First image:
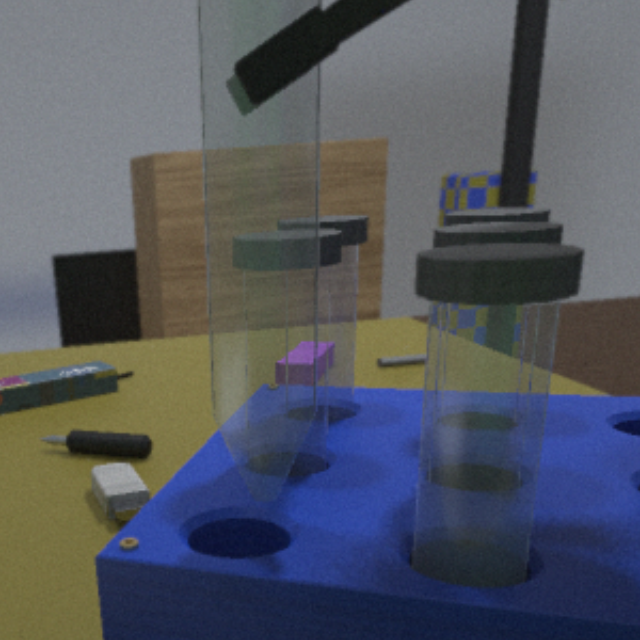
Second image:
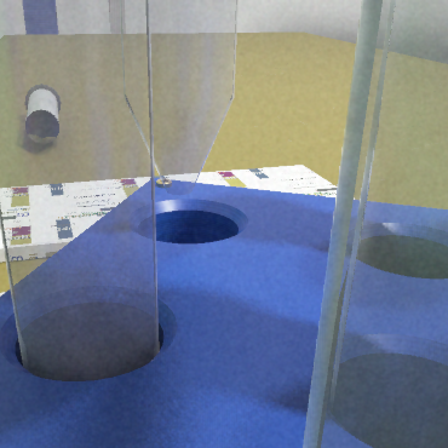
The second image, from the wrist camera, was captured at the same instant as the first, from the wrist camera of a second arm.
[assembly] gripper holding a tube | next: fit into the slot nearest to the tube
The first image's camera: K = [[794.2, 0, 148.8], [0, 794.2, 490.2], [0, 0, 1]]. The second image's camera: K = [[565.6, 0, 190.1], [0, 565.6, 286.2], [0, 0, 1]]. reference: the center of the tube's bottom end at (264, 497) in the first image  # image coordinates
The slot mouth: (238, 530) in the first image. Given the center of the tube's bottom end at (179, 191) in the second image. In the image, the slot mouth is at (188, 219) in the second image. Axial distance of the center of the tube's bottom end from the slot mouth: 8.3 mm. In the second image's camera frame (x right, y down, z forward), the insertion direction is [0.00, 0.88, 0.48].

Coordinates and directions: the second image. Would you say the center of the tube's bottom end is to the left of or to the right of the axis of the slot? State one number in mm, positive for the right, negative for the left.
-1.8
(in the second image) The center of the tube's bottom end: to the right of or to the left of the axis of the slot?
left
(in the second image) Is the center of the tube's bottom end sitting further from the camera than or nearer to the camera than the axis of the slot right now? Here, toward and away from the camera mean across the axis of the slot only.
nearer
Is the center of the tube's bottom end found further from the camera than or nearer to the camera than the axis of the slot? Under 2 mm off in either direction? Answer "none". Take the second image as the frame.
nearer
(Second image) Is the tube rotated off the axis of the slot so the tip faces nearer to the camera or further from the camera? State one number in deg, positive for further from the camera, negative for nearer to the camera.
0
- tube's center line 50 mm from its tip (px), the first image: (261, 247)
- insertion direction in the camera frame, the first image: [0.07, 0.93, 0.37]
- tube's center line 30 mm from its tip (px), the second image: (178, 28)
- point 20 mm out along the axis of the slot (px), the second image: (188, 126)
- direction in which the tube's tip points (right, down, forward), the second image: [-0.01, 0.88, 0.47]
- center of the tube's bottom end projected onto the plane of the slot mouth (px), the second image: (179, 229)
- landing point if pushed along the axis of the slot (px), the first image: (265, 533)
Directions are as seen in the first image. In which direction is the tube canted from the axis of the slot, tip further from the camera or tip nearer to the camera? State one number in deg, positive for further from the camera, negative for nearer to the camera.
0
